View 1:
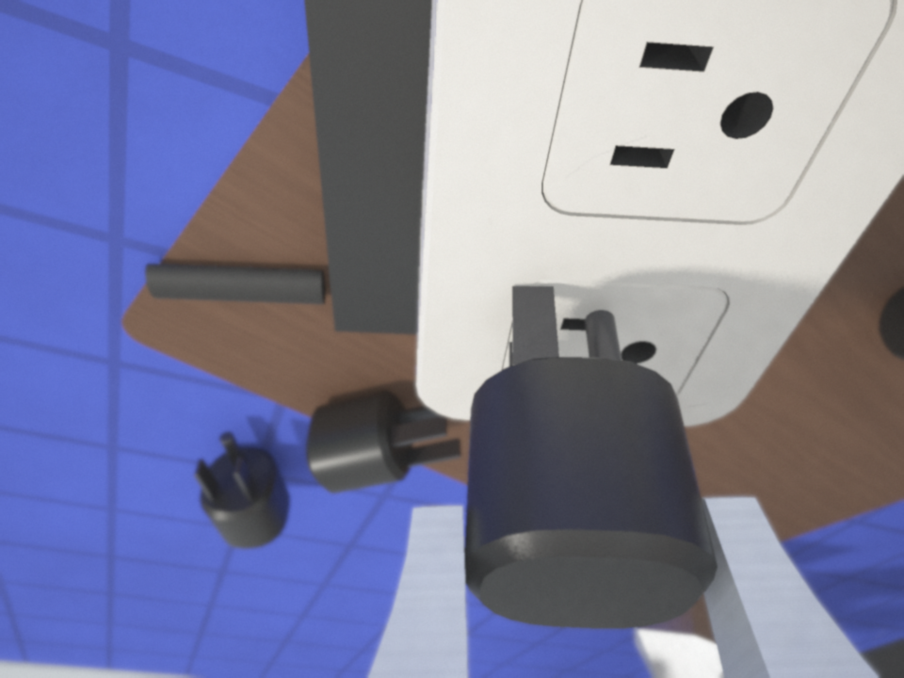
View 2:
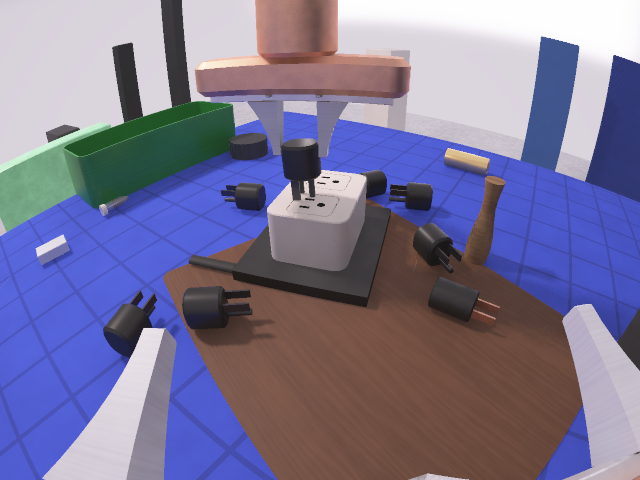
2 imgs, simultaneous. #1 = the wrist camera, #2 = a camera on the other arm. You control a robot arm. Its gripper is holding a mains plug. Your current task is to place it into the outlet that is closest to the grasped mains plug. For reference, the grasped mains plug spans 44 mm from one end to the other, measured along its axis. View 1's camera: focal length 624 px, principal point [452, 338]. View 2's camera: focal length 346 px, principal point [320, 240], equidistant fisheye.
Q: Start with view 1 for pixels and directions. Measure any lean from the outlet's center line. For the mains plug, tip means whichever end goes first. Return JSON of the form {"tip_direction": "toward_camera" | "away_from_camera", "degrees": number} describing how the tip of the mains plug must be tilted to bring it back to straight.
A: {"tip_direction": "toward_camera", "degrees": 2}
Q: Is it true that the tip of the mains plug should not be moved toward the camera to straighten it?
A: No
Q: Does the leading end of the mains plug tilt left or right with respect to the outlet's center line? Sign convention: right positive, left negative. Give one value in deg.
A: +4
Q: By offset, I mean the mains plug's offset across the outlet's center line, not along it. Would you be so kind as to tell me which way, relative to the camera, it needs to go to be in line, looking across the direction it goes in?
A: Away from the camera
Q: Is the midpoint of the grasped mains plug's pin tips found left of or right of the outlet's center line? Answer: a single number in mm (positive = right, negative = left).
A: -5.7
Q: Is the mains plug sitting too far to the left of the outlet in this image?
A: Yes
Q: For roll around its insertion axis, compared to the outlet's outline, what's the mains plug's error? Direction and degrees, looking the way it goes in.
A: Counterclockwise 6°
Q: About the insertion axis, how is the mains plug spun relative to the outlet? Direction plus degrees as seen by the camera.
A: CCW 6°
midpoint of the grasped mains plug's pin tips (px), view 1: [562, 317]
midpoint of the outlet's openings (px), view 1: [605, 351]
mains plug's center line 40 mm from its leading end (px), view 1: [583, 561]
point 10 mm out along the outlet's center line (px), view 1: [616, 398]
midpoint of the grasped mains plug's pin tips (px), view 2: [305, 196]
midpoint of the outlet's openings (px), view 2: [313, 203]
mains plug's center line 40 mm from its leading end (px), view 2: [300, 147]
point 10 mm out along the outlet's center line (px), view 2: [313, 192]
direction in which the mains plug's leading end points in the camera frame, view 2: [0.08, 0.84, 0.54]
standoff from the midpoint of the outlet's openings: 0.8 mm
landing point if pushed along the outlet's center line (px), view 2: [305, 197]
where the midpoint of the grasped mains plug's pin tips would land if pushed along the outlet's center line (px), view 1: [561, 314]
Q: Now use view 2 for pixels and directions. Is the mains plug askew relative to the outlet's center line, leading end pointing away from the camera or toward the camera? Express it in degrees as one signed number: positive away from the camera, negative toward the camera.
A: -1
